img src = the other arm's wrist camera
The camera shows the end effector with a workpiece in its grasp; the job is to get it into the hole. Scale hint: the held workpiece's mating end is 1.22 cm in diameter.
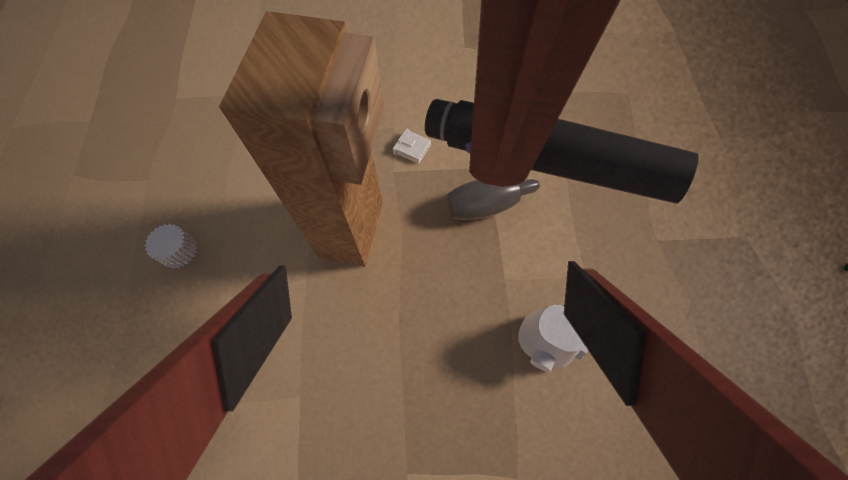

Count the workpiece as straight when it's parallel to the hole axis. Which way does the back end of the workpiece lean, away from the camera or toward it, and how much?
Toward the camera, 12 degrees.

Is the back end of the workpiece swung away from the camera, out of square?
No

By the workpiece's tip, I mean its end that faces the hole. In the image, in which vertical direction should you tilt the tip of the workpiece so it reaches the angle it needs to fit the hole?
Down

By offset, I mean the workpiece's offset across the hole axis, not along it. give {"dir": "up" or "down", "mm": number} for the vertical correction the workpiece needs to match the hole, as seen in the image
{"dir": "down", "mm": 1.0}

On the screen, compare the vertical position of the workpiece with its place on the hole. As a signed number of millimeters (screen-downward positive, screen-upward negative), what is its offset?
-1.0 mm
